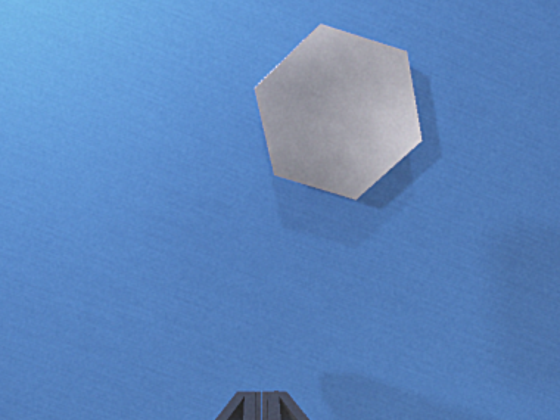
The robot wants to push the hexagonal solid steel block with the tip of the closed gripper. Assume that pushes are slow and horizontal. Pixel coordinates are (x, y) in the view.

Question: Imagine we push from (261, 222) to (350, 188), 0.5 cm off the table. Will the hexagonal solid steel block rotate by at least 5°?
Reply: Yes.
